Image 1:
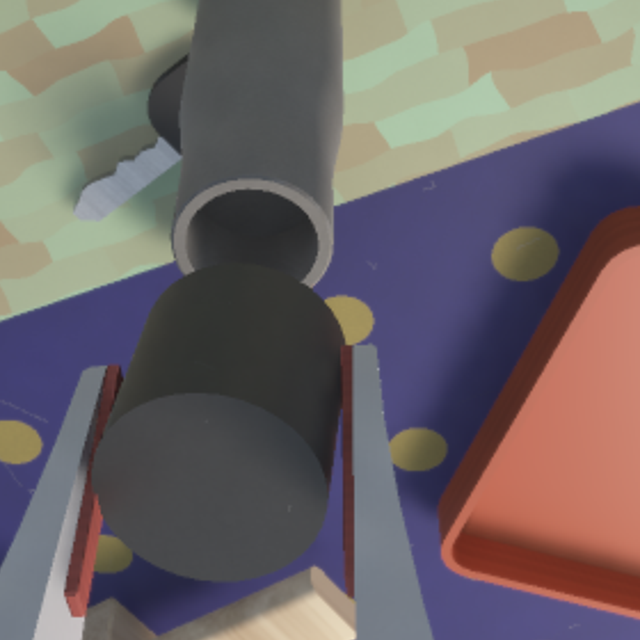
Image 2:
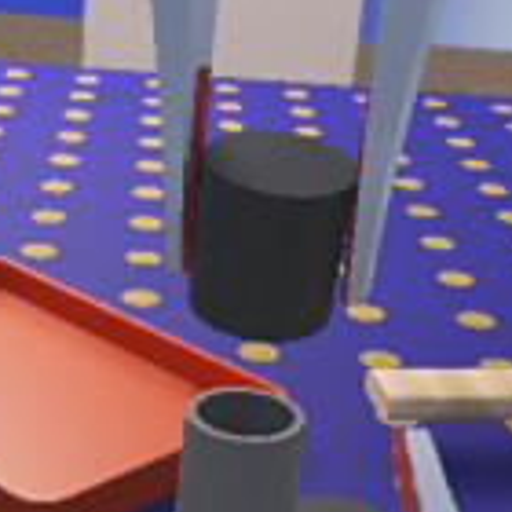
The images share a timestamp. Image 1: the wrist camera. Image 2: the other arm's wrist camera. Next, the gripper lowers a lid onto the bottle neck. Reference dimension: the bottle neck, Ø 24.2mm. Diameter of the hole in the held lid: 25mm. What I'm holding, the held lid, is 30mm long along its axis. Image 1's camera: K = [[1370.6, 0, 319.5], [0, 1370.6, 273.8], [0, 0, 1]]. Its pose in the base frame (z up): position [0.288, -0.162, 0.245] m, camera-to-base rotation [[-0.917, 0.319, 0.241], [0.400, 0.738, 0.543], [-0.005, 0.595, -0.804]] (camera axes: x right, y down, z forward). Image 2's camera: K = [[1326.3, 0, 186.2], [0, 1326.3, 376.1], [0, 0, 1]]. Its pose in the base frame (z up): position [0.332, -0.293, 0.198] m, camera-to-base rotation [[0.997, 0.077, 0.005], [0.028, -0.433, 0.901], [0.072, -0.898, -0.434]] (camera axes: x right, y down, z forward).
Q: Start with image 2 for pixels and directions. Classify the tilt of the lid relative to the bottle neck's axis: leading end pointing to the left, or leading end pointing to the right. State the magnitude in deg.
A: 3° left
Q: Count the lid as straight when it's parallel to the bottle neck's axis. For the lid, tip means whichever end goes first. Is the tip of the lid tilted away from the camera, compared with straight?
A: Yes
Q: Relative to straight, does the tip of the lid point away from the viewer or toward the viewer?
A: away
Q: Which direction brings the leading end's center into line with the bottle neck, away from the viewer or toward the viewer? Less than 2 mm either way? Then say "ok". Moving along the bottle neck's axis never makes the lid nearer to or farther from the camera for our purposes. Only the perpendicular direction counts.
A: ok
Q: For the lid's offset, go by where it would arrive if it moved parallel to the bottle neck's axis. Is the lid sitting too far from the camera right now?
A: Yes
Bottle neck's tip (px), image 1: (251, 245)
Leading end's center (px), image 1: (245, 351)
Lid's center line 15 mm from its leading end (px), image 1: (228, 416)
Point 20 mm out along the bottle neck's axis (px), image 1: (245, 329)
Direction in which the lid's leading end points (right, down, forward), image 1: [0.09, -0.50, 0.86]
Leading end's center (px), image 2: (259, 304)
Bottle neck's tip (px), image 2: (245, 413)
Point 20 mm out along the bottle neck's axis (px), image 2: (255, 321)
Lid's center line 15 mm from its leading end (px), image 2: (270, 235)
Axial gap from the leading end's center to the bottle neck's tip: 22.9 mm
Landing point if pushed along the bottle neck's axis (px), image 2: (248, 410)
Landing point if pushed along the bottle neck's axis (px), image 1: (252, 253)
